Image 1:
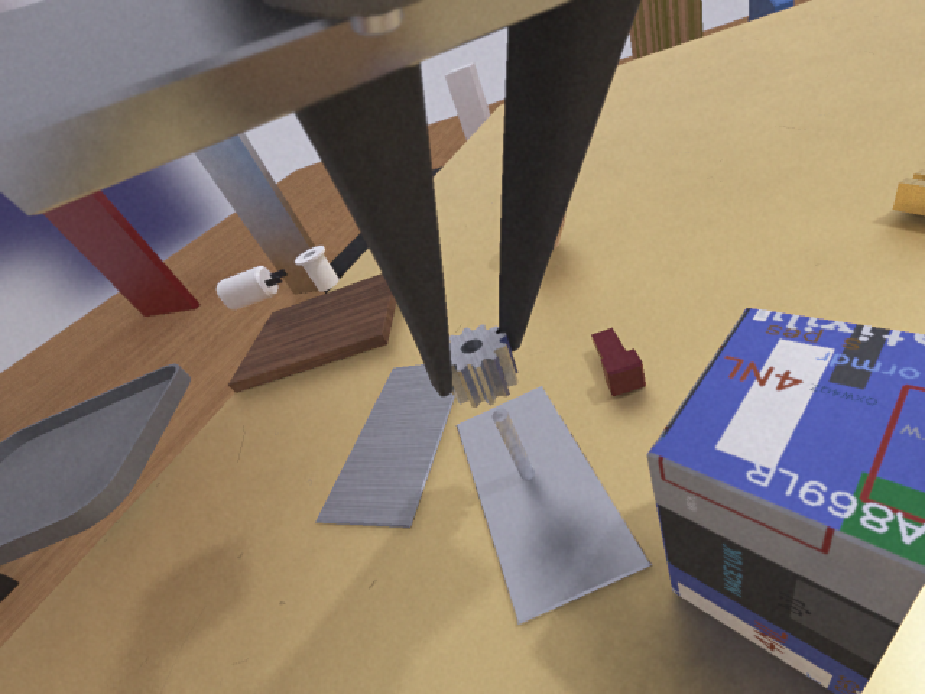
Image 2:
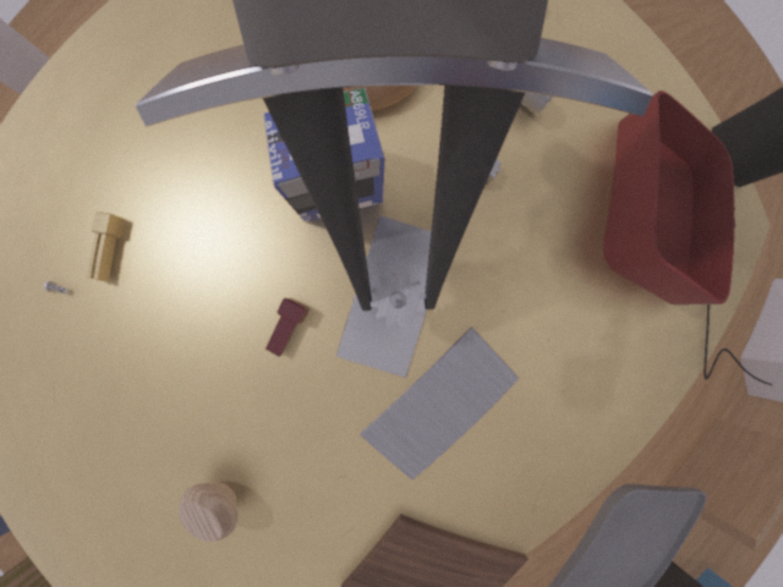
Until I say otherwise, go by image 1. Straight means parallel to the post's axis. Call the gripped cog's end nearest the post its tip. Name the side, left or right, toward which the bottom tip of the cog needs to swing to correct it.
right
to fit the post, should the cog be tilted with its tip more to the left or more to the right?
right
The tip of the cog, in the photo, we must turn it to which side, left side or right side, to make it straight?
right
